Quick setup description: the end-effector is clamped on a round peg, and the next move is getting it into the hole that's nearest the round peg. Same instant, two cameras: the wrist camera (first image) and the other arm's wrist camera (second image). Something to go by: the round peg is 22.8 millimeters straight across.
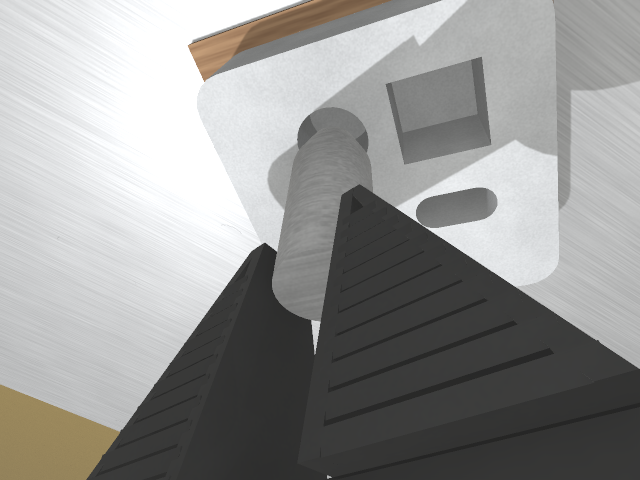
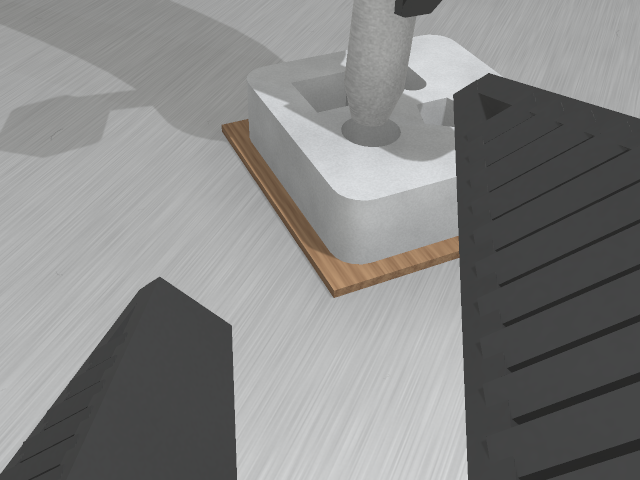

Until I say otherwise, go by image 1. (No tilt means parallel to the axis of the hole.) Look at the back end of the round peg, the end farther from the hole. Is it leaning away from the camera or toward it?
Away

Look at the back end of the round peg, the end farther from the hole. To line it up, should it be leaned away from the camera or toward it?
Toward it

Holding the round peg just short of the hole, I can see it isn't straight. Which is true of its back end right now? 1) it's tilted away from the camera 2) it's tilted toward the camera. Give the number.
1

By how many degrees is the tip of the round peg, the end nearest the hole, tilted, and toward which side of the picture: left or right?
5.8° to the left

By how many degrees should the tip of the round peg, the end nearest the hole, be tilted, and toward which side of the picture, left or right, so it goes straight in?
5.8° to the right

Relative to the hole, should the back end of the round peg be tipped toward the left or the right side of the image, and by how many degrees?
Toward the left side, 5.8 degrees

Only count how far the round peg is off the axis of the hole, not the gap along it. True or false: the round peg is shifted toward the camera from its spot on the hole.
True

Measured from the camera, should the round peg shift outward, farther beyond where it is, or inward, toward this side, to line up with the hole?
Outward
